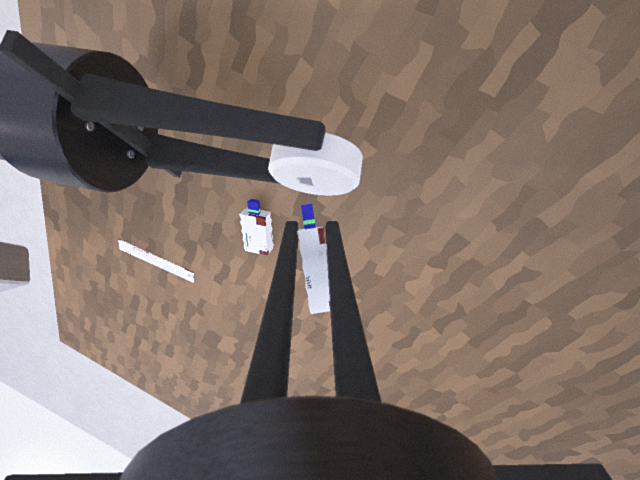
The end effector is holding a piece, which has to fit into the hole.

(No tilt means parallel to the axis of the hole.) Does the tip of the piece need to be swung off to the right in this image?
Yes.
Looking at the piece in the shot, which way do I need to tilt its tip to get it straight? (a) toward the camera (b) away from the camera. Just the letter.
b
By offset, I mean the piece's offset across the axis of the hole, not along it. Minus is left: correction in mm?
-2.6 mm
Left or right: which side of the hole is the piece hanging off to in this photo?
right
